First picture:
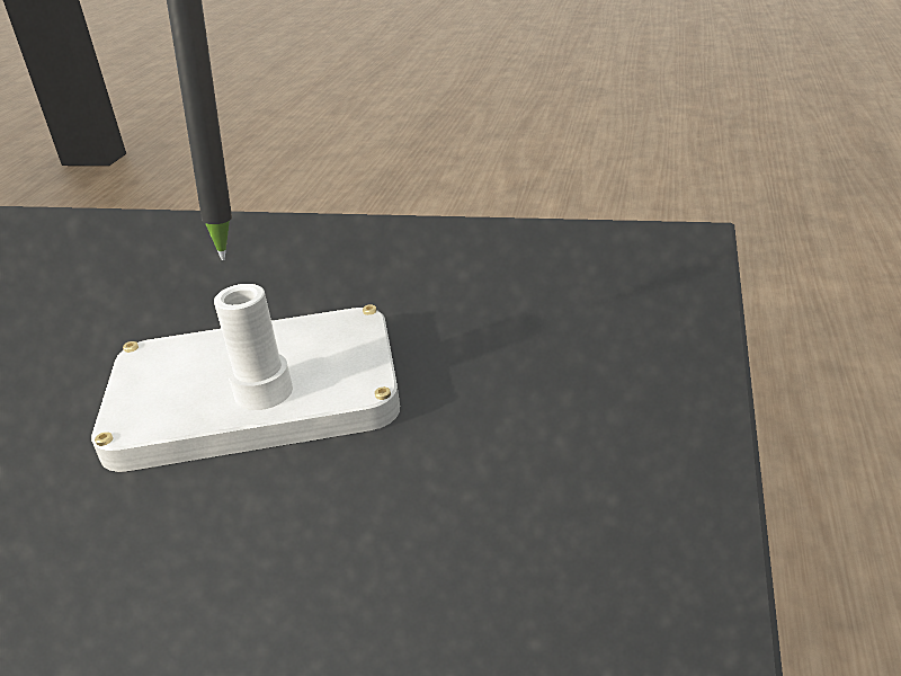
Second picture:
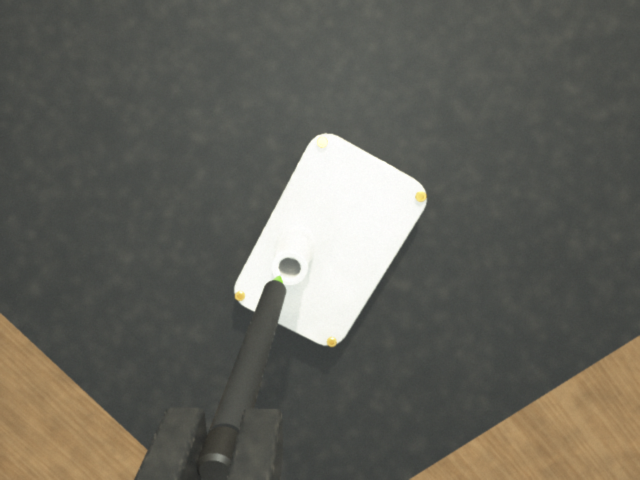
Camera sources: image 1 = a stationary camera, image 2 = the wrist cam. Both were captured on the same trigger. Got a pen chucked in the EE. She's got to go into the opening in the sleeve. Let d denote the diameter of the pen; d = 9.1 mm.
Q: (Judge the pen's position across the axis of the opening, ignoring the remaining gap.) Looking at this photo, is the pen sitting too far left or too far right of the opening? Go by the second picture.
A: It's sitting too far left.
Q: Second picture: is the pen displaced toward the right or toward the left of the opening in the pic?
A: toward the left
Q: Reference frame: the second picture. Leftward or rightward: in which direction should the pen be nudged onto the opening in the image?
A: Rightward
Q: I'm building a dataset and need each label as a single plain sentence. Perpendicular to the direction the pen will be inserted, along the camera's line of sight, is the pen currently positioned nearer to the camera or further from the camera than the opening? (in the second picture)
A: It is positioned nearer to the camera.
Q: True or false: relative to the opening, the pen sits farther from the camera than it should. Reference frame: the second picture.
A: False
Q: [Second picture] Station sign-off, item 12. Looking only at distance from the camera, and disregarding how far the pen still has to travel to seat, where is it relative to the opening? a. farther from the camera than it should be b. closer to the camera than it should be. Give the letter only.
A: b
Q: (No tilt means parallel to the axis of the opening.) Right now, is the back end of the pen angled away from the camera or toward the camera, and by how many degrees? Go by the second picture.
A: Away from the camera, 5 degrees
